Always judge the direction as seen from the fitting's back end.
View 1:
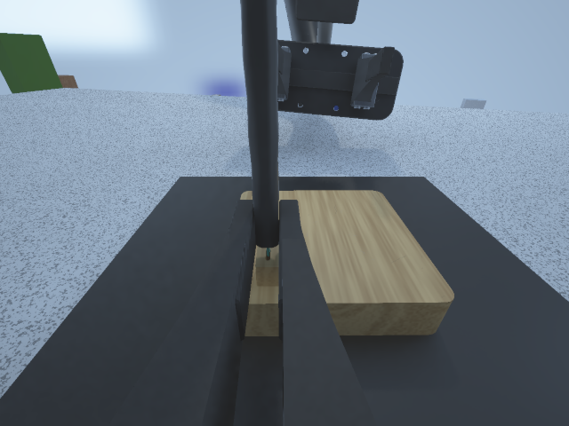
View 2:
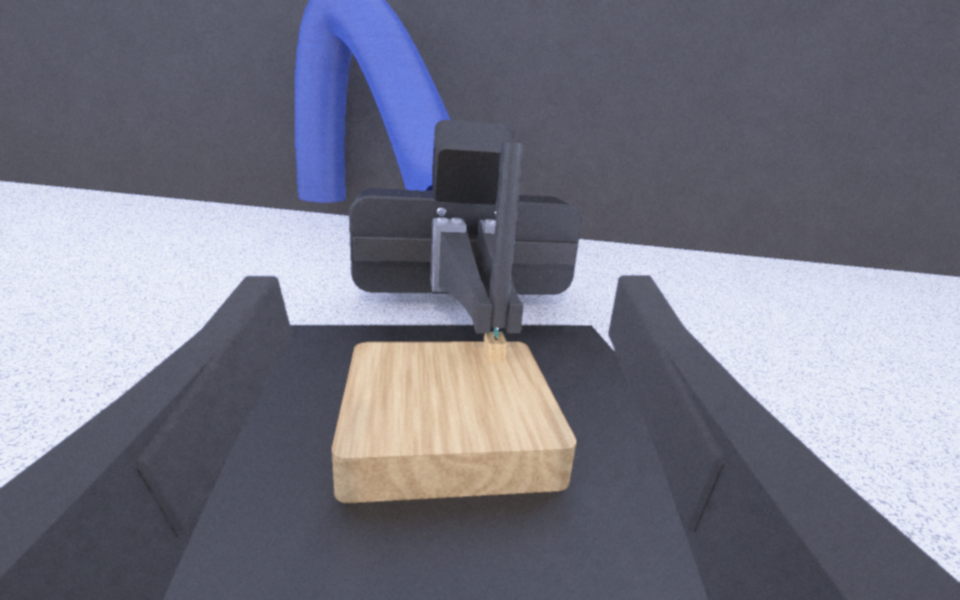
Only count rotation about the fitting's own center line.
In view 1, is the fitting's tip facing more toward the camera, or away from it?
away
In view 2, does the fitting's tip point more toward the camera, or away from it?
away
